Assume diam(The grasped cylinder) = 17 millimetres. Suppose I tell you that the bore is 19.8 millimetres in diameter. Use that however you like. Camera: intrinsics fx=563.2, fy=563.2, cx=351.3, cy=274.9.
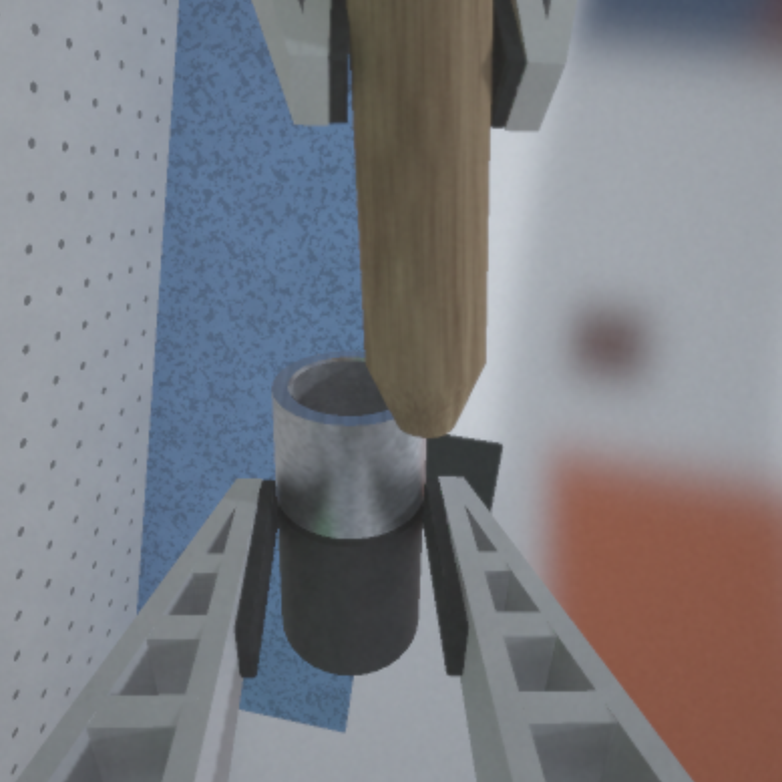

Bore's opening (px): (350, 383)
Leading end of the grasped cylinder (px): (425, 421)
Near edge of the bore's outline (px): (345, 414)
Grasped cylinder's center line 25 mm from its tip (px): (423, 256)
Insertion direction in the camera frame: [0.00, 0.96, 0.29]
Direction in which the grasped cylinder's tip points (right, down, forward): [0.05, 0.96, 0.29]
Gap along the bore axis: 0 mm
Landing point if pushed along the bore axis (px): (425, 423)
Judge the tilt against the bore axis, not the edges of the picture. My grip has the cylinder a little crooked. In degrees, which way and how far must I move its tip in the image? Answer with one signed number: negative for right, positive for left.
3°
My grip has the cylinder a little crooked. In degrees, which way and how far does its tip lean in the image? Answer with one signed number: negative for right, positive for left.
-3°
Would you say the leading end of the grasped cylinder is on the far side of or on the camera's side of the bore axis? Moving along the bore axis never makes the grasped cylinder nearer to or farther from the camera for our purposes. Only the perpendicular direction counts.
Camera's side
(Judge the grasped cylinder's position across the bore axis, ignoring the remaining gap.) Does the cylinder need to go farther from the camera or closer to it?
Farther from the camera, by 12 mm.
